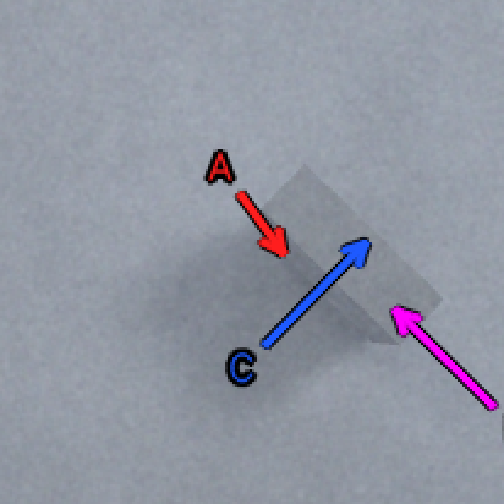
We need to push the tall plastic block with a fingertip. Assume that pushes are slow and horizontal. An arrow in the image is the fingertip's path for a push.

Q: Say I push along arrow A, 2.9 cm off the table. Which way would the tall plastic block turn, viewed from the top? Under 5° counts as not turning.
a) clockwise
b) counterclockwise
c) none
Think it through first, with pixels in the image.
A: The push goes from [241, 195] to [282, 252].
In the image, it goes mostly down.
The center of mass is at [342, 262]. Projected to the push's height, it's at [339, 265].
The push's line passes left of the center of mass.
Pushing down, left of the center of mass, turns it counterclockwise.
Answer: b
